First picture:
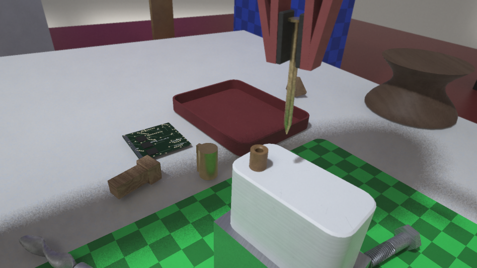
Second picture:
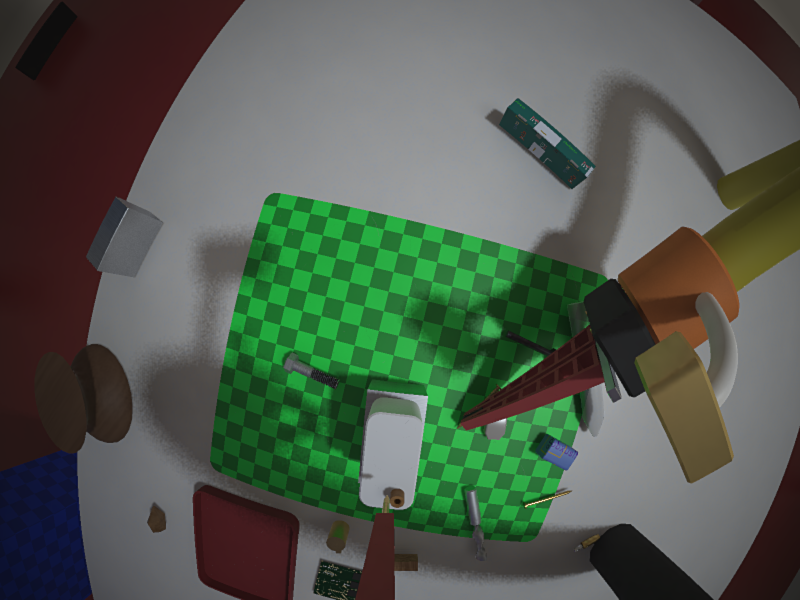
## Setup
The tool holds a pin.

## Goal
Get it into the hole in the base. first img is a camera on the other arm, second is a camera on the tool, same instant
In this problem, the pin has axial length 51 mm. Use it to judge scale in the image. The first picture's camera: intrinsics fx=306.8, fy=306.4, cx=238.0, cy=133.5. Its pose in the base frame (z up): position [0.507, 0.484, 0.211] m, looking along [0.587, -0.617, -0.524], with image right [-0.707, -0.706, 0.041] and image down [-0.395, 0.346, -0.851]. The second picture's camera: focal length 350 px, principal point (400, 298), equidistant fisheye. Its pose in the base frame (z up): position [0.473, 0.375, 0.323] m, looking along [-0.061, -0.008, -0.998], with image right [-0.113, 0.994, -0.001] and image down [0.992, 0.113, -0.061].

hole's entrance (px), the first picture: (259, 149)
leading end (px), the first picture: (286, 134)
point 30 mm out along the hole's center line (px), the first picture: (264, 93)
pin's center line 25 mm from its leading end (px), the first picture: (291, 83)
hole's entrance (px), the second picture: (397, 502)
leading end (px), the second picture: (387, 495)
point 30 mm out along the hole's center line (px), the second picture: (396, 527)
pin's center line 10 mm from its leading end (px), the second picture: (386, 504)
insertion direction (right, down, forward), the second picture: [0.00, 0.06, 1.00]
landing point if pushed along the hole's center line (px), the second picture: (388, 487)
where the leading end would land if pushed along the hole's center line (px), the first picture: (283, 153)
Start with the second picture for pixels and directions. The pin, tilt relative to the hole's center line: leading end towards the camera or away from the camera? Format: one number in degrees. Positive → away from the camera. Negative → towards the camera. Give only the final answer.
-3
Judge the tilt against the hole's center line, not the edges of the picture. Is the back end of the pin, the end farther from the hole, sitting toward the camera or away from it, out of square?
Away from it
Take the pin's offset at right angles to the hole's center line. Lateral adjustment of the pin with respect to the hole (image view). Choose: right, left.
Right
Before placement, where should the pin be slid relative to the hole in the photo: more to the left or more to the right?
It should be slid more to the right.
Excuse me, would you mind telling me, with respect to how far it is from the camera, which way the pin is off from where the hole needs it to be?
Too near the camera
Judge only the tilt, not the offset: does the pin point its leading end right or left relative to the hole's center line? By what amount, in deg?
1° right
